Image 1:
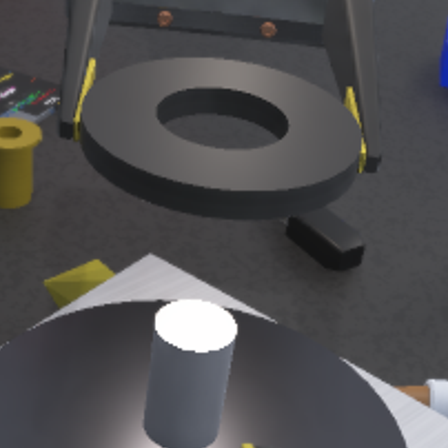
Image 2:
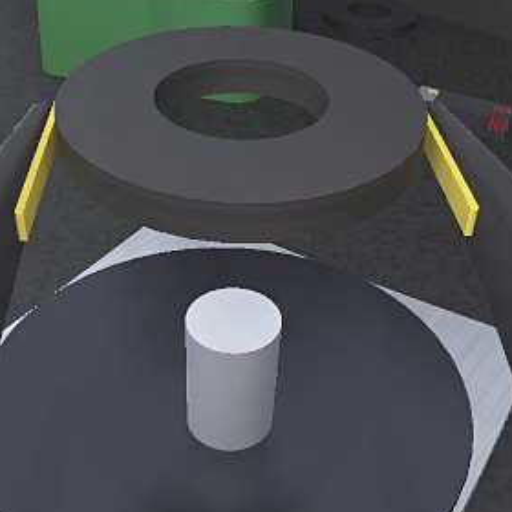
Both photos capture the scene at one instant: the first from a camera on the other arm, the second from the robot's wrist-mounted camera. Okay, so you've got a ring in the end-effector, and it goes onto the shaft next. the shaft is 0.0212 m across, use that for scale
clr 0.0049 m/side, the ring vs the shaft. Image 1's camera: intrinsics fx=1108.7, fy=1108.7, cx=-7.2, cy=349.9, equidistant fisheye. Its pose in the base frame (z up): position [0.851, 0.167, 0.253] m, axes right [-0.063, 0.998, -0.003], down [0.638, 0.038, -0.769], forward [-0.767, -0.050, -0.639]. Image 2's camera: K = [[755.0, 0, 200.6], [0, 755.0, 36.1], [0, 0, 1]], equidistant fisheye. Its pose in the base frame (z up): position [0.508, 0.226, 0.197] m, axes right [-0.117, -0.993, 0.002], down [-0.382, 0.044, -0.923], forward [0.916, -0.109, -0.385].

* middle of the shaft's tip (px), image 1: (195, 324)
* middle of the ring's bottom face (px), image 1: (219, 144)
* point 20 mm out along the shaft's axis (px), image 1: (204, 261)
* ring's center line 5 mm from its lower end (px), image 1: (221, 126)
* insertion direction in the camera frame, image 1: [0.00, 0.77, 0.64]
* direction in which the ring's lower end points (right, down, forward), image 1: [0.01, 0.77, 0.64]
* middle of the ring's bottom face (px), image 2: (240, 131)
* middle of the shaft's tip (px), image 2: (233, 319)
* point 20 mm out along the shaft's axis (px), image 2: (236, 250)
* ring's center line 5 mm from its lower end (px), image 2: (241, 107)
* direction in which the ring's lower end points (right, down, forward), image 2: [-0.01, 0.92, 0.39]
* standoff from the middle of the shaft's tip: 50.5 mm
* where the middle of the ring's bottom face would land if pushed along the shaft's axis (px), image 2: (233, 331)
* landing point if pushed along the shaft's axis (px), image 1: (197, 315)

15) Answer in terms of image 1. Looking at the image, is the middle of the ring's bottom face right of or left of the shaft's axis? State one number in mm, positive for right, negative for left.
0.0

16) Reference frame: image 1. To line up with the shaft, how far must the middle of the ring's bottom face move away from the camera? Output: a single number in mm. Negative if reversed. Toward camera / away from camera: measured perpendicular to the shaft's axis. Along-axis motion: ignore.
-4.0

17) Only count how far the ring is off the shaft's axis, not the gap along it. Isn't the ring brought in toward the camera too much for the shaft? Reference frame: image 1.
No
